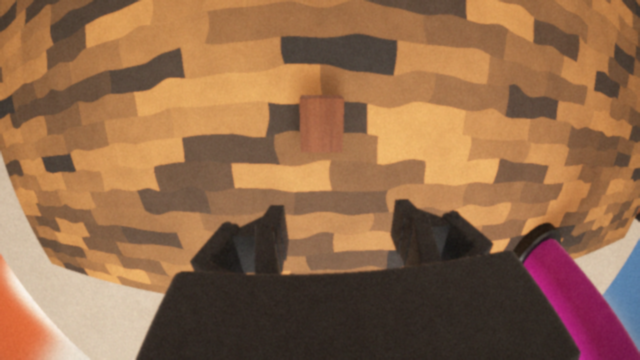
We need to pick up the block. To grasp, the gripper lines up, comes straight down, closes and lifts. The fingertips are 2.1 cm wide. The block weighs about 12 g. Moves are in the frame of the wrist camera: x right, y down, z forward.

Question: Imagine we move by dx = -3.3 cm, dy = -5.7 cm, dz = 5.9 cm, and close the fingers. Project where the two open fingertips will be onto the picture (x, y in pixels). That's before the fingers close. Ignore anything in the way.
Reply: [251, 128] and [321, 124]

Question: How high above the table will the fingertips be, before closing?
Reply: 1.2 cm

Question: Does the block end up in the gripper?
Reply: No.
